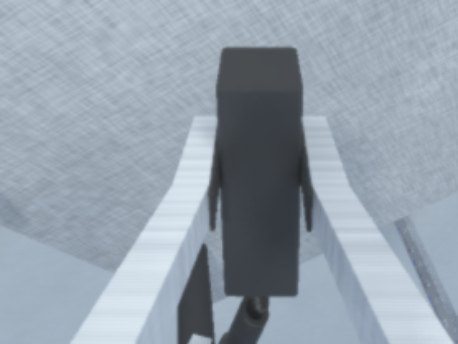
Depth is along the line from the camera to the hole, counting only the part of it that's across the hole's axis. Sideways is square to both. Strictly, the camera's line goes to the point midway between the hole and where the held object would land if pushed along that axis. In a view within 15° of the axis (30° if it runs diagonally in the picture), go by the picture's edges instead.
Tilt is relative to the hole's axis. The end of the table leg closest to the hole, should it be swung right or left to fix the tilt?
It should be swung left.
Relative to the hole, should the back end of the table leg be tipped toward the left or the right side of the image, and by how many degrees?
Toward the right side, 17 degrees
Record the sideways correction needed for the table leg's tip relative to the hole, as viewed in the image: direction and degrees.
Left, 17°
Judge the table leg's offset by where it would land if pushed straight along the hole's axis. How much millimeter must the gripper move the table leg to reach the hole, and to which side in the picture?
1.1 mm to the left
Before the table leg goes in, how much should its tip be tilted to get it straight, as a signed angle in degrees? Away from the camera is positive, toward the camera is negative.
-8°
